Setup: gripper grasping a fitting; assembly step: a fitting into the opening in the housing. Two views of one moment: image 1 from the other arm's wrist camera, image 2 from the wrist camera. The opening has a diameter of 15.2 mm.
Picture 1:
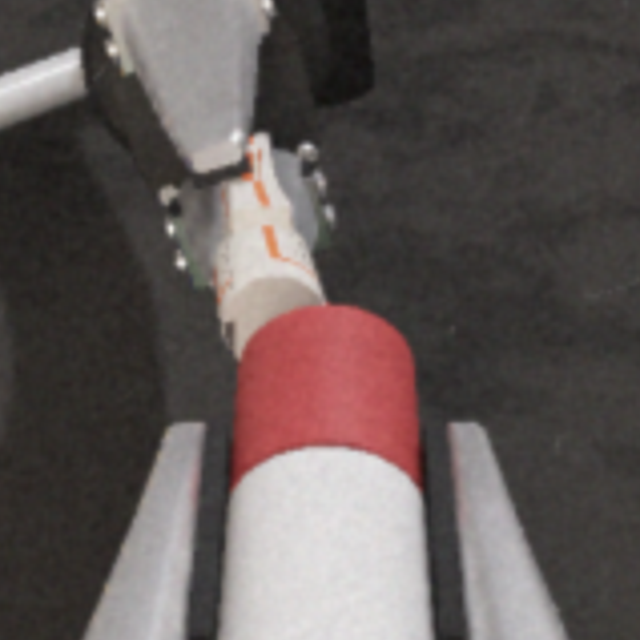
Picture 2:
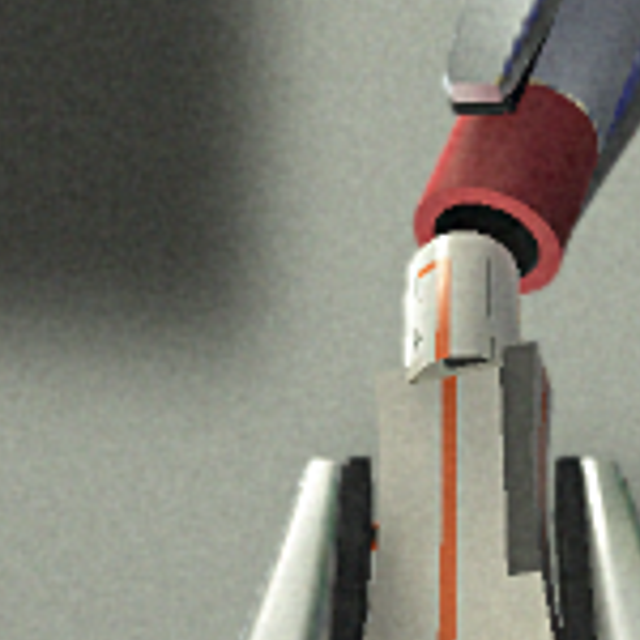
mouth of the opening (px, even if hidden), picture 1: (326, 372)
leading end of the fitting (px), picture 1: (275, 323)
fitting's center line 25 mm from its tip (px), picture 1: (261, 262)
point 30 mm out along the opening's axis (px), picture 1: (326, 222)
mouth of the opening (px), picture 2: (486, 242)
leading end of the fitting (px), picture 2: (463, 273)
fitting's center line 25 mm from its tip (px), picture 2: (464, 409)
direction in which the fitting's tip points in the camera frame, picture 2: [0.00, -0.54, 0.84]
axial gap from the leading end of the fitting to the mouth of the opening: 12 mm
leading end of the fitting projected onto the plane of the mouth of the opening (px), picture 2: (490, 209)
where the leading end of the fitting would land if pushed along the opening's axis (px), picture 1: (272, 387)
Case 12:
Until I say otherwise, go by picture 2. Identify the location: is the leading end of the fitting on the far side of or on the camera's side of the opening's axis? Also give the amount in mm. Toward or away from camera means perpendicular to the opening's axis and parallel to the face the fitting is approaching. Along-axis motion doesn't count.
7 mm to the camera's side
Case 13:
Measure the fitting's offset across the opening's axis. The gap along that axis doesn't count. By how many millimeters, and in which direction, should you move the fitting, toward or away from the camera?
7 mm away from the camera
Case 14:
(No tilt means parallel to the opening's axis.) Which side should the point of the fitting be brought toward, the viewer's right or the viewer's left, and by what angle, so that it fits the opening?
The viewer's right, 14°
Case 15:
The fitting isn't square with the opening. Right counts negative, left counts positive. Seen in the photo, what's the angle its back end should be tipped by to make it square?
14°
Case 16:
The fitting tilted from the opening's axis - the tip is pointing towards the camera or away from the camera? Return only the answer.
away
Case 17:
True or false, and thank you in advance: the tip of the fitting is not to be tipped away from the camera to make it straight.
True
